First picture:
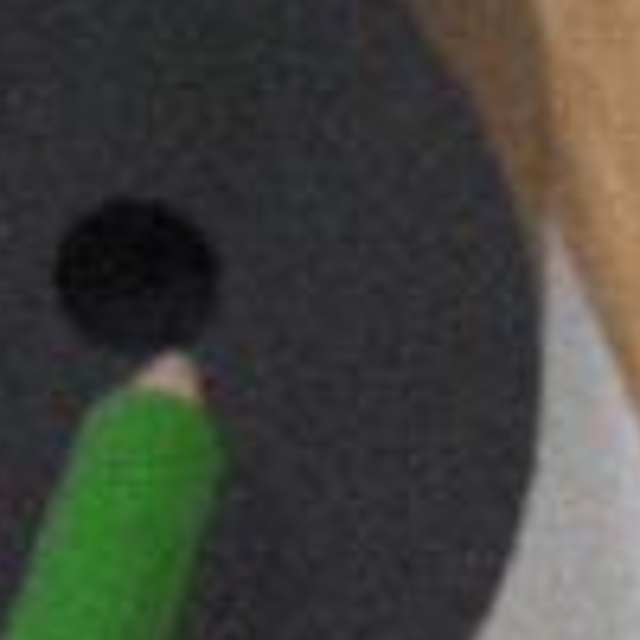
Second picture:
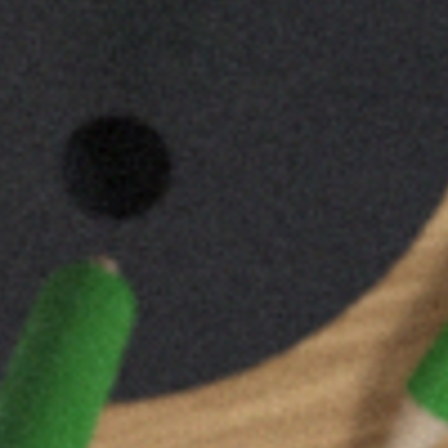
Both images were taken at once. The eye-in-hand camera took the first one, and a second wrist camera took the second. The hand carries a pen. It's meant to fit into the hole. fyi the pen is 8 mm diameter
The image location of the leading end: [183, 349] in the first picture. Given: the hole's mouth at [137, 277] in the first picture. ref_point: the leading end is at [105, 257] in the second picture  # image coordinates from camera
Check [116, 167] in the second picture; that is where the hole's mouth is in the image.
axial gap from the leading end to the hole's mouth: 11.5 mm
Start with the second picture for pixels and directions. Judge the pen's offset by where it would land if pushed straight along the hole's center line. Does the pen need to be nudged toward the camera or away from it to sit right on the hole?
Toward it
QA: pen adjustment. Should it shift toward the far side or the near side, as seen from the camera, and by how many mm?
Near side, 3.7 mm
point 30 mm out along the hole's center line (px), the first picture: [90, 484]
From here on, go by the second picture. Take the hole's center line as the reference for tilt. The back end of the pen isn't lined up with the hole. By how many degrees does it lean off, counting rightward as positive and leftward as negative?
-3°
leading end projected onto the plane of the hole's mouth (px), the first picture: [198, 274]
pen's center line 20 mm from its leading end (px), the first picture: [129, 508]
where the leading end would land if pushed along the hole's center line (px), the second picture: [116, 206]
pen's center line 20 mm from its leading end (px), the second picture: [75, 337]
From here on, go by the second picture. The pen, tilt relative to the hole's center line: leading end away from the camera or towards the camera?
away
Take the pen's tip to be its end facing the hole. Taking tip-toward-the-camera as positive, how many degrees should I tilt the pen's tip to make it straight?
4 degrees
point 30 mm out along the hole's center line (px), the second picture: [87, 306]
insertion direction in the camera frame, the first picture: [0.06, -0.47, 0.88]
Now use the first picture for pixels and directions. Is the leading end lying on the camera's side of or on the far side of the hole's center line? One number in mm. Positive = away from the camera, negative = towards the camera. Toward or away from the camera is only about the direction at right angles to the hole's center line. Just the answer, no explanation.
-1.0
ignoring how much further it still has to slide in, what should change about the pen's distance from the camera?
make it farther
